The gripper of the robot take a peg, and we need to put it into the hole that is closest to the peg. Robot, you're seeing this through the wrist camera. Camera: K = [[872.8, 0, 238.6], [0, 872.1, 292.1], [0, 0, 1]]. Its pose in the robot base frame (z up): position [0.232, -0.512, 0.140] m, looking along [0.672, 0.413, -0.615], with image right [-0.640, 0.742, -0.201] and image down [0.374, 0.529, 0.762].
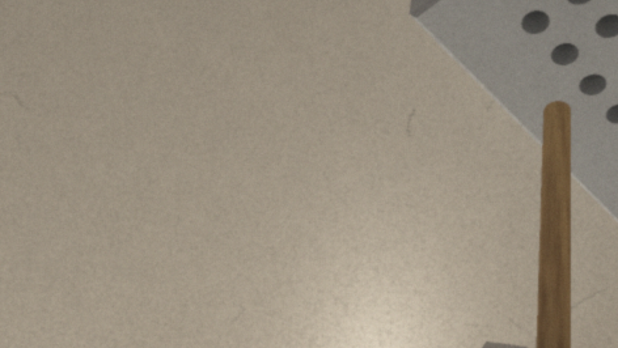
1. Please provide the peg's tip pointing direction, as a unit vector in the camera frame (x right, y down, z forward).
[0.23, -0.76, 0.61]
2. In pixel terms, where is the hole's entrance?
[564, 54]
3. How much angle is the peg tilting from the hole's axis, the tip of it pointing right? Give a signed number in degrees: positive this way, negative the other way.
2
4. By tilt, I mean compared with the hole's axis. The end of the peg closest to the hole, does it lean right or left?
It leans right.
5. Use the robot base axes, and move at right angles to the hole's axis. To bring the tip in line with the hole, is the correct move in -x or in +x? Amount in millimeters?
-x, 1 mm
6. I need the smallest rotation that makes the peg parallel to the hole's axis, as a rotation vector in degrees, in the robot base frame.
[-1, -1, 0]
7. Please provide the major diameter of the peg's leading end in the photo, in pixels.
28 px
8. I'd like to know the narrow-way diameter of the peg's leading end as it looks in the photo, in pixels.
21 px
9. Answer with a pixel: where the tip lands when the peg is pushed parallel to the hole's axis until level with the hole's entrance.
[554, 48]
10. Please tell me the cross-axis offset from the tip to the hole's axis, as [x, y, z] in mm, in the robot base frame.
[-0.5, 2.1, 0.0]
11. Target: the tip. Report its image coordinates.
[557, 111]
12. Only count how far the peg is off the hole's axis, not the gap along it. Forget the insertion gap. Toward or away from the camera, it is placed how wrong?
Too much toward the camera
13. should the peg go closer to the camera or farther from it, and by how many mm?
farther from the camera, 2 mm
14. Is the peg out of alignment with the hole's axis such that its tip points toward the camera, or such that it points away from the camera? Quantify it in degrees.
away, 1°
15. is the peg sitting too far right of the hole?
no
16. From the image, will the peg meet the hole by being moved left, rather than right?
No
